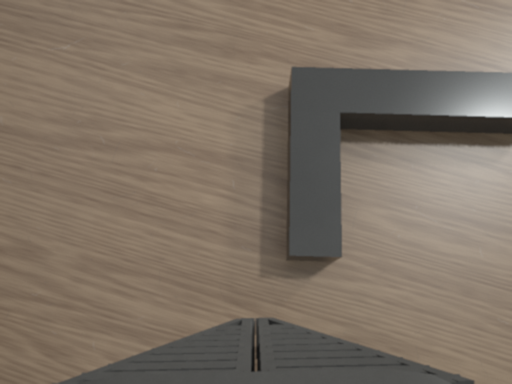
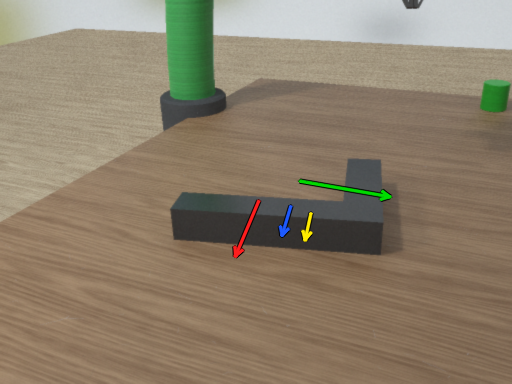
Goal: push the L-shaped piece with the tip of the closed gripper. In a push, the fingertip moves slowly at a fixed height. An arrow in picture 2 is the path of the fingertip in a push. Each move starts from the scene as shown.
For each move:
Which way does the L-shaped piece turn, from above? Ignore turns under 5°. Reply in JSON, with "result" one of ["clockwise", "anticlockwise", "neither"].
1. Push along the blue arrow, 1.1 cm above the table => {"result": "anticlockwise"}
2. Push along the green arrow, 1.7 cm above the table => {"result": "clockwise"}
